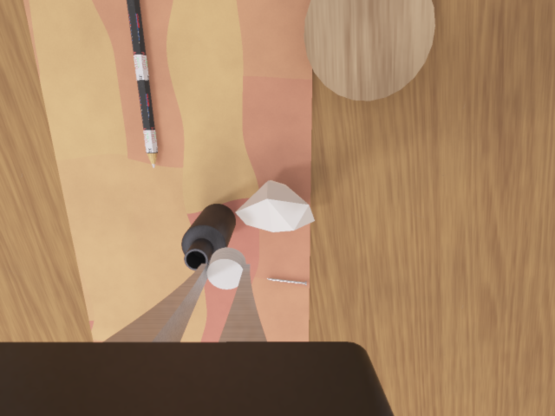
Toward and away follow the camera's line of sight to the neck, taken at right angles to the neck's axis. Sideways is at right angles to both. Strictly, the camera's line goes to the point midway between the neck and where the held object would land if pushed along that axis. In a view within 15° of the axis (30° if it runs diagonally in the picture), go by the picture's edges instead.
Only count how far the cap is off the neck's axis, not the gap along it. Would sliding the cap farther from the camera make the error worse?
No
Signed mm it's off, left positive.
-18.2 mm
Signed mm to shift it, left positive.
18.2 mm
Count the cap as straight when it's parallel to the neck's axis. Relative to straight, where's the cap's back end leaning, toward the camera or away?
It's leaning away from the camera.
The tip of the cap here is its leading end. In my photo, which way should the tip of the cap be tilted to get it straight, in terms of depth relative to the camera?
Away from the camera
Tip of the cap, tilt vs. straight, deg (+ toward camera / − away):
9°
